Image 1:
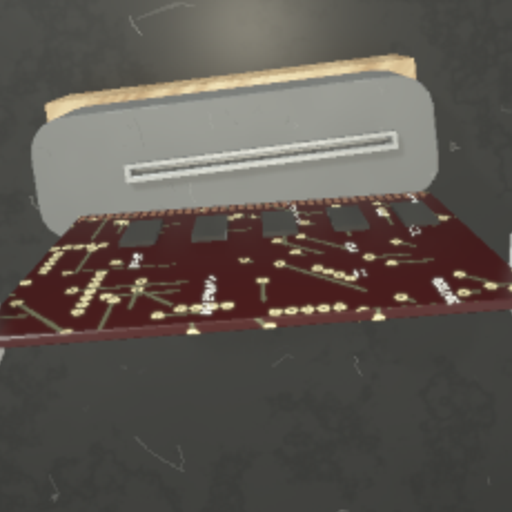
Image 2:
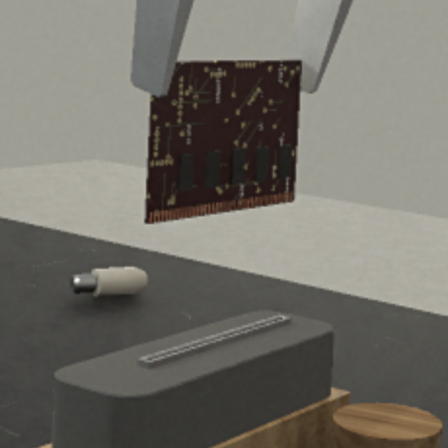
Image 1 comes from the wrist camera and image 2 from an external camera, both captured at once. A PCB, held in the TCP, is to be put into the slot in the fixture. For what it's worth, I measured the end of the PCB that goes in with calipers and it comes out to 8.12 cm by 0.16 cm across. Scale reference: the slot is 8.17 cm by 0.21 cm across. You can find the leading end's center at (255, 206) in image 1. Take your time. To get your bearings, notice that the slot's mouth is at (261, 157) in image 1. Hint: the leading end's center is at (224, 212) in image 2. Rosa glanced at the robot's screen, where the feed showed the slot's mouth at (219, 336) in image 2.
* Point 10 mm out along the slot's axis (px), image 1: (262, 164)
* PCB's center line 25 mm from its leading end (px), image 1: (257, 246)
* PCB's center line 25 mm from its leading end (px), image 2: (228, 143)
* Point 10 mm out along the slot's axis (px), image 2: (221, 309)
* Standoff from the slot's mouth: 0.0463 m
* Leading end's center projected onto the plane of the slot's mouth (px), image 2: (218, 338)
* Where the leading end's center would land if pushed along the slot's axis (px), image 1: (254, 161)
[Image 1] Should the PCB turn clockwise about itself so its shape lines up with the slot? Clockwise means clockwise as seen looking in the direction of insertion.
No
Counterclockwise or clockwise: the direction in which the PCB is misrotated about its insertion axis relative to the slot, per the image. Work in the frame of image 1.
clockwise
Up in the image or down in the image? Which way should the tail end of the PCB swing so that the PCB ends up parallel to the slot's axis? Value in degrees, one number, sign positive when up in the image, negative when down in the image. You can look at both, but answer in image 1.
0
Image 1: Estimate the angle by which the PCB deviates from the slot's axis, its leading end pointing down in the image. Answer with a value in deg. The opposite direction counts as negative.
0
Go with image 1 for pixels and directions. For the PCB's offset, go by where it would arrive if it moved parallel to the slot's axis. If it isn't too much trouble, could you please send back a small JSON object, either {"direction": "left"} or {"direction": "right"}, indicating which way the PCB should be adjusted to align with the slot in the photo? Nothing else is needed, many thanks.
{"direction": "right"}
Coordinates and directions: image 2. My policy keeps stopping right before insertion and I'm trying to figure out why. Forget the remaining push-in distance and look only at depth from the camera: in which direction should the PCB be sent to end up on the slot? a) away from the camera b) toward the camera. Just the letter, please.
a
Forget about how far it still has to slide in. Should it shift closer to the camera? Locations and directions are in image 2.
No
